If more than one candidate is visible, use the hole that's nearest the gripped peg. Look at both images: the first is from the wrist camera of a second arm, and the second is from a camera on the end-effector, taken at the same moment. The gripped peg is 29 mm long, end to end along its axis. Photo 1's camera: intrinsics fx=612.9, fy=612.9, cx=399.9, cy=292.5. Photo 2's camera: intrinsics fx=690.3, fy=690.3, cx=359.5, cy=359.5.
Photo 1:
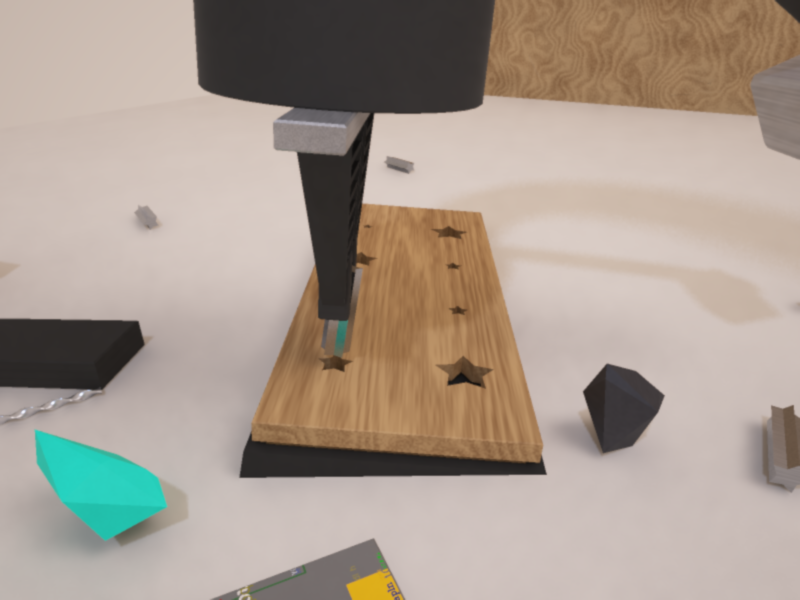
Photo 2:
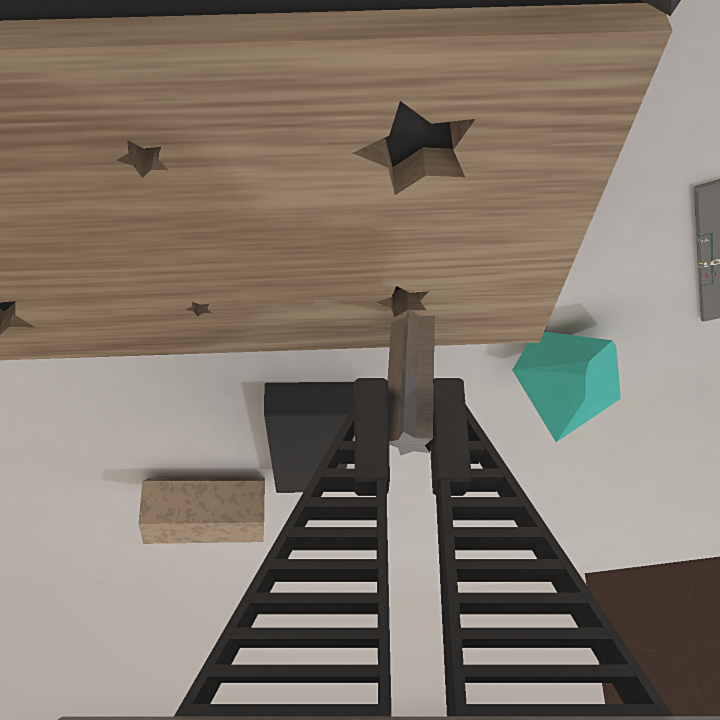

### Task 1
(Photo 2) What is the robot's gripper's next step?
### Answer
Swing the gripped peg's rear end 6 degrees right and 6 degrees to the far side, pivoting on its tip. Shift the gripped peg 1.8 mm left. Then guide it straight in.
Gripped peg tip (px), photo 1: [334, 351]
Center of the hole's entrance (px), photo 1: [335, 362]
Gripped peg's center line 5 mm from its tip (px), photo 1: [336, 337]
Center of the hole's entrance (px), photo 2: [404, 302]
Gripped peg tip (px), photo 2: [414, 323]
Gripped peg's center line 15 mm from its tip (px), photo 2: [412, 381]
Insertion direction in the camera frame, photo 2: [-0.04, -0.87, 0.49]
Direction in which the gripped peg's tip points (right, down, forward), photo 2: [0.07, -0.81, 0.57]
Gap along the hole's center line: 5.6 mm
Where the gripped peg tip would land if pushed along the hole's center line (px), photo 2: [412, 302]
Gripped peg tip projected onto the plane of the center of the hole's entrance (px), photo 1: [334, 365]
